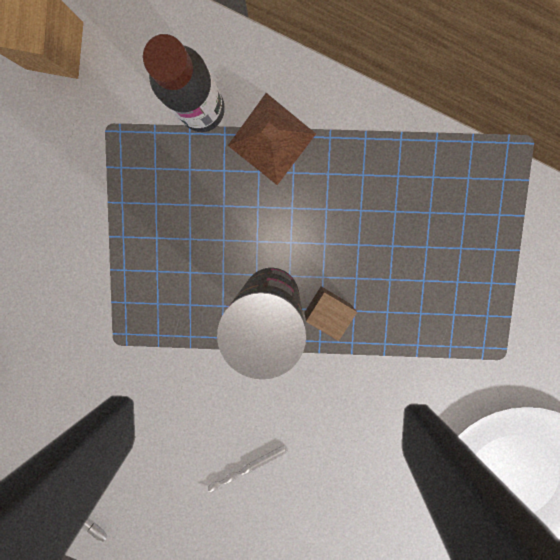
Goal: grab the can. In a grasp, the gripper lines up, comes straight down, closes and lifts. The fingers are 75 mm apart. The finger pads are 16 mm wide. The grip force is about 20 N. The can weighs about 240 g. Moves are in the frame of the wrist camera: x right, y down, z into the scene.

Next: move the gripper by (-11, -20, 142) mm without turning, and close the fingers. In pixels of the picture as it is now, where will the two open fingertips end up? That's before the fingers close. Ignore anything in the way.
(202, 309) and (314, 311)

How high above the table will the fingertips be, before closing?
105 mm

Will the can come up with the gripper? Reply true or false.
true
